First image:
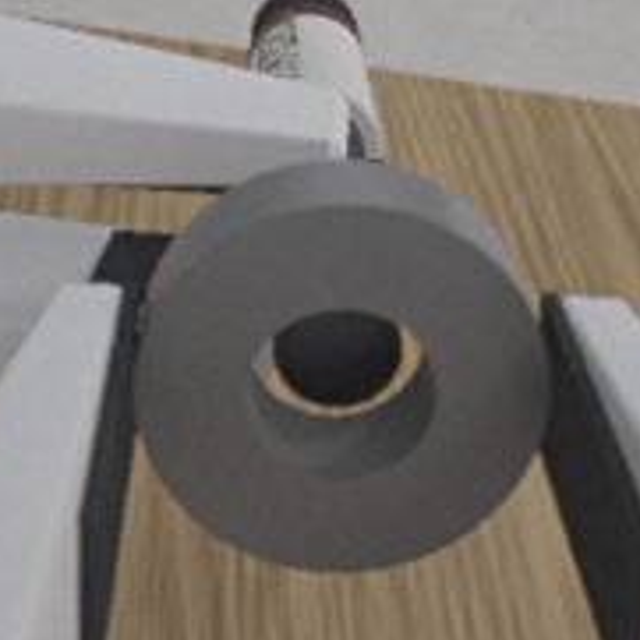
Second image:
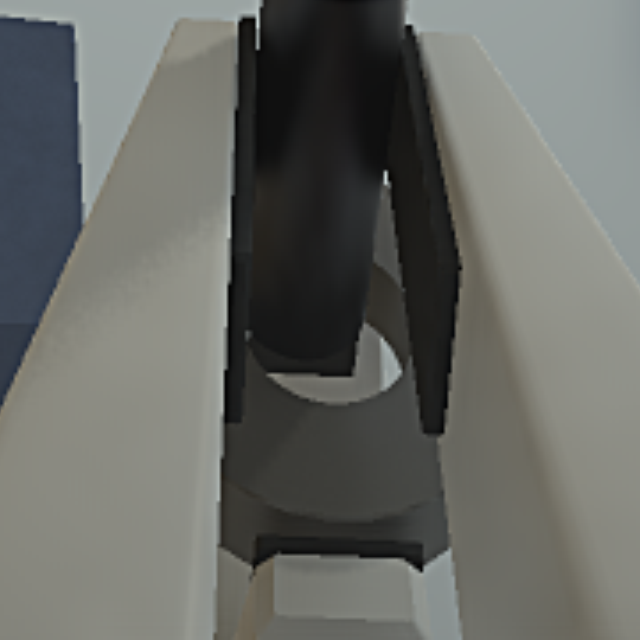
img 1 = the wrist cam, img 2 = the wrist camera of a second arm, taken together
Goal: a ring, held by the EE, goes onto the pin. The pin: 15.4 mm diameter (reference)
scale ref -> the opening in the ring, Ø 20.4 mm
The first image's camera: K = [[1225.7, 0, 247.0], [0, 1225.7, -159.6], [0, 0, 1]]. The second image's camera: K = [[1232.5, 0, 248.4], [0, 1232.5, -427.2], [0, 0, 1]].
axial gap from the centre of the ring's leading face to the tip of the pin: 2 mm
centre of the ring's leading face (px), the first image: [335, 336]
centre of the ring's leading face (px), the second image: [328, 318]
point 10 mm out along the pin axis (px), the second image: [294, 360]
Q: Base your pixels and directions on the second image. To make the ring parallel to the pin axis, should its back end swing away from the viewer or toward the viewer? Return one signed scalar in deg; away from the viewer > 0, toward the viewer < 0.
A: -1
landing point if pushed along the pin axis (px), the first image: [333, 325]
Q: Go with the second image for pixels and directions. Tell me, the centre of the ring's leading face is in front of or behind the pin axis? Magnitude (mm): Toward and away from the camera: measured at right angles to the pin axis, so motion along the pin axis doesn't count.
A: 0 mm
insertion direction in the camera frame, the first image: [0.01, -0.21, 0.98]
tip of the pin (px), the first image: [337, 350]
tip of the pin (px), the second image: [301, 299]
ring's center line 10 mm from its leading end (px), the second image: [321, 379]
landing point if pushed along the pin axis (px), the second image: [329, 305]
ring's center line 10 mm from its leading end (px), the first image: [341, 392]
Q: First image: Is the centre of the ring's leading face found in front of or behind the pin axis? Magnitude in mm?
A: in front, 3 mm
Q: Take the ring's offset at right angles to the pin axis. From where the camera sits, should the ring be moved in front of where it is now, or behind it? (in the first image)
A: behind
